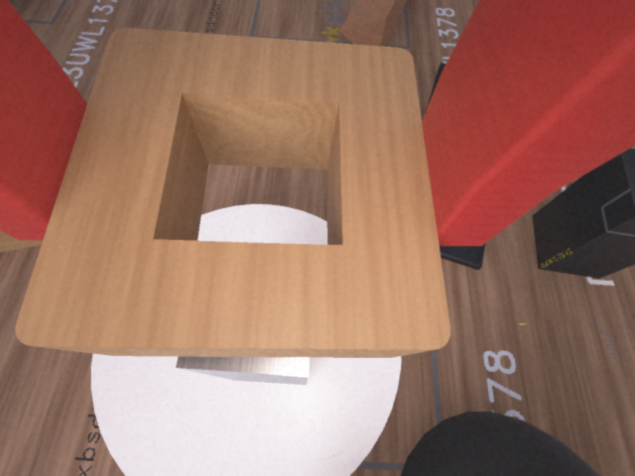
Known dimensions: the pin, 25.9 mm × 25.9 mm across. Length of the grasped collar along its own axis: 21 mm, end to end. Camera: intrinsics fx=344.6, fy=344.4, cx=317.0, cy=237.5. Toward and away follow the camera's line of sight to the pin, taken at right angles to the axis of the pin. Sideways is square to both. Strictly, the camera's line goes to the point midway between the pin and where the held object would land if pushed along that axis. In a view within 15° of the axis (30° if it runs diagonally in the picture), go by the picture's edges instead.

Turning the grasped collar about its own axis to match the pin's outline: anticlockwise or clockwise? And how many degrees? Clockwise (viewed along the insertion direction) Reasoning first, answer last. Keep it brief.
Across its bottom, its midline runs from (130, 215) to (392, 224)
Matched to the pin, that would run from (132, 208) to (392, 231)
So it's rolled about 3° anticlockwise
So: clockwise, 3 deg
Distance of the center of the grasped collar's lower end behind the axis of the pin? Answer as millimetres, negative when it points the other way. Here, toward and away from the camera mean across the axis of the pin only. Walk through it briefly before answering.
Bottom at (264, 220), pin at (251, 306)
Gap along the axis ≈ 5.8 mm
Pushed straight on, it lands at (267, 231)
Its miss has a component of 65.1 px away from the viewer
Scale that way ≈ 4.22 px/mm
Offset = 65.1 / 4.22 = 15.4 mm
So: +15.4
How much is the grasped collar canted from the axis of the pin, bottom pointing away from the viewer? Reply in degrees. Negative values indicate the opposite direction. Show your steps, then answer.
Bottom at (264, 220)
20 mm back along its center line: (257, 168)
If it were straight, that would be at (252, 163)
The difference has a component of 5.8 px toward the viewer
At about 5.06 px/mm, that's 5.8 / 5.06 = 1.1 mm
Its top leans asin(1.1 / 20) = 3° that way, so its bottom points away from the viewer
So: +3
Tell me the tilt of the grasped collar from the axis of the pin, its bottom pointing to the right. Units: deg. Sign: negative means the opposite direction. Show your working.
Bottom at (264, 220)
20 mm back along its center line: (257, 168)
If it were straight, that would be at (252, 163)
The difference has a component of 3.0 px to the right
At about 6.14 px/mm, that's 3.0 / 6.14 = 0.5 mm
Its top leans asin(0.5 / 20) = 1° that way, so its bottom points to the left
So: -1
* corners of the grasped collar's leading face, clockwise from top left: (154, 110), (383, 123), (404, 358), (97, 356)
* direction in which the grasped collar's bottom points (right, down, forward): [-0.08, 0.37, 0.92]
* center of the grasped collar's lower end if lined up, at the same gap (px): (247, 299)
